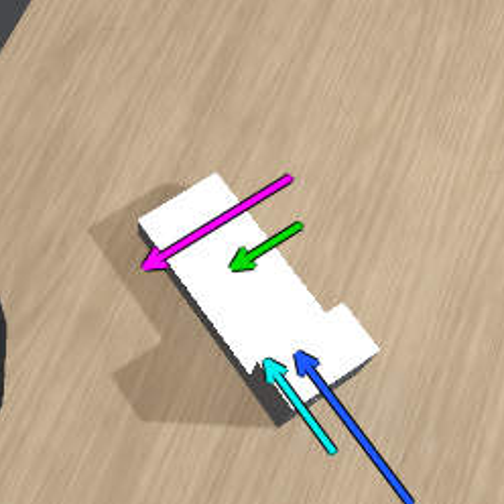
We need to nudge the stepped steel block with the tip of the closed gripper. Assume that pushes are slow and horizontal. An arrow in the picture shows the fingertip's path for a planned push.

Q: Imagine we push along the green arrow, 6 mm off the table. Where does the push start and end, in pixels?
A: From [298, 225] to [234, 266]

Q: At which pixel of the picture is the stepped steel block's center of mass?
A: [261, 311]

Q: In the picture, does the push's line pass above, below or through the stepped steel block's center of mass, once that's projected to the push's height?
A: Above it

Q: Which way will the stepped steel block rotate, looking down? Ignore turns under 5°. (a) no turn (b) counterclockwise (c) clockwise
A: b
